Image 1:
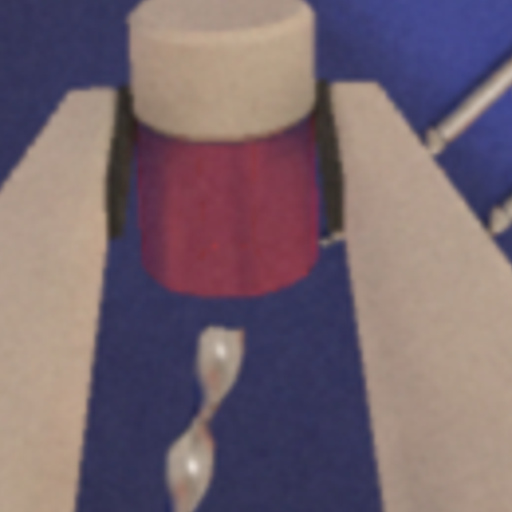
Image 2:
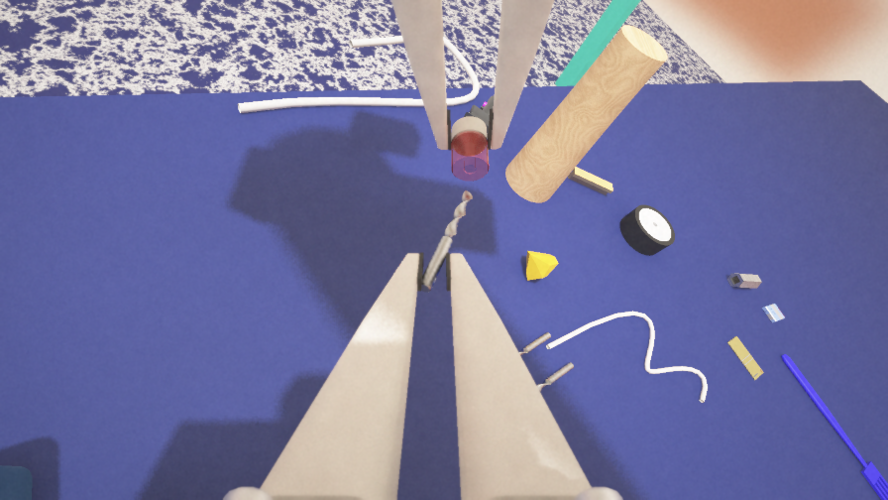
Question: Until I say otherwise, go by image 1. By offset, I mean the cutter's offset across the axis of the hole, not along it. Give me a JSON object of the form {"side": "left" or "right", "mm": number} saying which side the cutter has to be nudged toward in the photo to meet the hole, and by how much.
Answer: {"side": "right", "mm": 1}
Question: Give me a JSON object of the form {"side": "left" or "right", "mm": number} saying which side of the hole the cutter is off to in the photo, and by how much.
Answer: {"side": "left", "mm": 1}
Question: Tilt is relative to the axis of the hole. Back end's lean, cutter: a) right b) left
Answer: b
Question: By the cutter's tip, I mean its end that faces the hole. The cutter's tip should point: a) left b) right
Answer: a
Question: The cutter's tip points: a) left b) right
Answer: b
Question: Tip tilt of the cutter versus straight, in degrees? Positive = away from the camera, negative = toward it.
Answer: +16°
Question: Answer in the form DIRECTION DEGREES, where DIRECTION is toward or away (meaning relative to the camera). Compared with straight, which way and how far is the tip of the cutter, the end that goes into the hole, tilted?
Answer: away 16
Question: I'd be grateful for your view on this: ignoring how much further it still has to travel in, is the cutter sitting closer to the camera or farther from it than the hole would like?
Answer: farther
